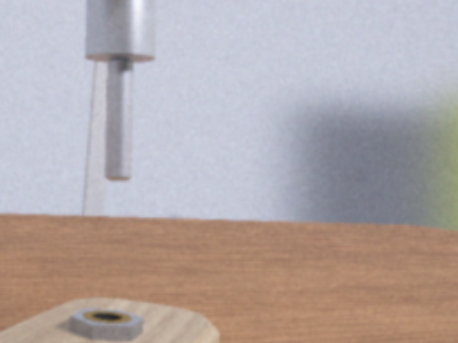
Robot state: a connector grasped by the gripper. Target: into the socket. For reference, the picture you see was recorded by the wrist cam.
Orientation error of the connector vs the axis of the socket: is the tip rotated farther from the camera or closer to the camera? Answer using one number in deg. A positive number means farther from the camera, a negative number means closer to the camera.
1
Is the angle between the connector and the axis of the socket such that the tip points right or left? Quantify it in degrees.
Right, 3 deg
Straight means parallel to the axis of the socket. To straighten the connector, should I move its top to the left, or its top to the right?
Top to the right
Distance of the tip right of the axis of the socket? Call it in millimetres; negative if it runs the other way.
0
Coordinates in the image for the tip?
[118, 180]
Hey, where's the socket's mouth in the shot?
[107, 316]
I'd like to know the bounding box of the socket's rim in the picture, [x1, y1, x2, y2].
[91, 313, 122, 320]
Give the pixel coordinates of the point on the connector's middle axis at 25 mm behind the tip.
[121, 12]
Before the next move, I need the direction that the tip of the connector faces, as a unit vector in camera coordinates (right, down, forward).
[-0.02, 0.99, -0.15]
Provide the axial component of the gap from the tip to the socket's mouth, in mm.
19 mm
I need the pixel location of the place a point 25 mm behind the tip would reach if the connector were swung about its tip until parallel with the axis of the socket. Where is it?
[130, 13]
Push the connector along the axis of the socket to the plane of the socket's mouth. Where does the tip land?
[108, 317]
